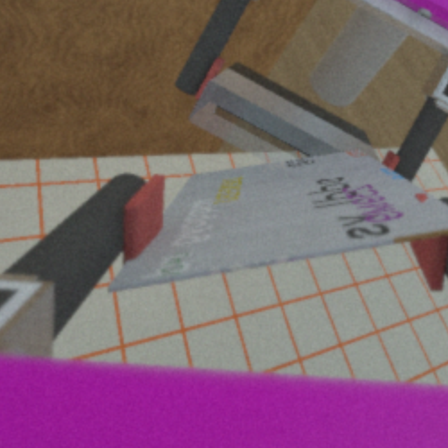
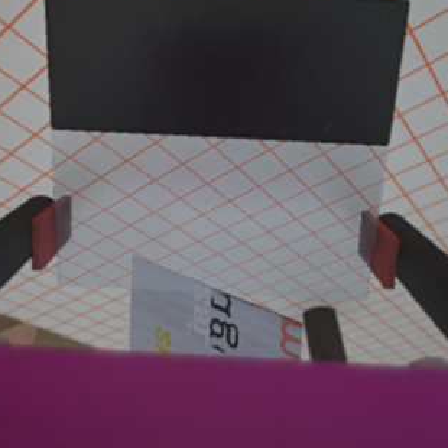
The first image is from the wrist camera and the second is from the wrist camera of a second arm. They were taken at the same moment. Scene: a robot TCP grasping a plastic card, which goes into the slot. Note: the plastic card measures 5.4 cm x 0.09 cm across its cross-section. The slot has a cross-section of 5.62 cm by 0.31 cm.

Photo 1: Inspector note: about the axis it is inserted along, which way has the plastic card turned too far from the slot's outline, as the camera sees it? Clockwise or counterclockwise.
counterclockwise
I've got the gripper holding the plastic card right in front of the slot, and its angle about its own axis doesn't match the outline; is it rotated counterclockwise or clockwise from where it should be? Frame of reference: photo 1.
It's rotated 36.3° counterclockwise from where it should be.
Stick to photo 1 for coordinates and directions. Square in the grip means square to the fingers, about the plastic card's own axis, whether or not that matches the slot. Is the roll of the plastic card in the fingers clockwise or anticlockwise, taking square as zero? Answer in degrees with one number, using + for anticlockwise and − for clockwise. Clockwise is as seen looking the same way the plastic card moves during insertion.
+12.0
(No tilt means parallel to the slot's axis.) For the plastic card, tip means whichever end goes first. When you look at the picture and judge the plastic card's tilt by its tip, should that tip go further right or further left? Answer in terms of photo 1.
The tip should go further right.
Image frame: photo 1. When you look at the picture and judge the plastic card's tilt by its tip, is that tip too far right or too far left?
The tip is too far left.
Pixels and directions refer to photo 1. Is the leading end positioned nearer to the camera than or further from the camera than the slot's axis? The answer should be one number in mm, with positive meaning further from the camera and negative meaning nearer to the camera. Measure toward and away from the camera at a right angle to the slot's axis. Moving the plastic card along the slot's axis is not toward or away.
+3.2
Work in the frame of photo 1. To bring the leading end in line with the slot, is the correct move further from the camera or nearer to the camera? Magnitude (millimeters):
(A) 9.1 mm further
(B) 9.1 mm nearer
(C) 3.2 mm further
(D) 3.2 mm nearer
D
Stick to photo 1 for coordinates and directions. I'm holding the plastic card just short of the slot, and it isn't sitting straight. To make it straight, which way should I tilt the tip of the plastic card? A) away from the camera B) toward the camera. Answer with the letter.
B
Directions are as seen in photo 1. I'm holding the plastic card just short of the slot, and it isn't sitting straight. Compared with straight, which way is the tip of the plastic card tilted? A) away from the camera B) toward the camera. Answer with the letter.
A
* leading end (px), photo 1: [277, 163]
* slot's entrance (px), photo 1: [289, 149]
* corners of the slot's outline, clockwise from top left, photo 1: [217, 105], [364, 184], [360, 192], [213, 113]
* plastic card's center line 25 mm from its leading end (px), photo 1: [280, 177]
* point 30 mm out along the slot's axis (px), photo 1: [286, 180]
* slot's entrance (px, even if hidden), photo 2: [212, 271]
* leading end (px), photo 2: [204, 283]
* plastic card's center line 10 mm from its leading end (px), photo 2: [202, 322]
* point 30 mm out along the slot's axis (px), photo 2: [207, 375]
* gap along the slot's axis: 6.5 mm
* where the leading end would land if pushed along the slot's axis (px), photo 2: [205, 260]
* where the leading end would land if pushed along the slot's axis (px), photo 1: [278, 157]
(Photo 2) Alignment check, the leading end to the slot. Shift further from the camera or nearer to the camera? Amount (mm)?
4.2 mm nearer
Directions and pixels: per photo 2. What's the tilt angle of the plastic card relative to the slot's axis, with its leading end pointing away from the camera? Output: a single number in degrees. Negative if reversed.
+10.1
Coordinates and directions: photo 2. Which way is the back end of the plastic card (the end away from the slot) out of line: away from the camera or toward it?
Toward it
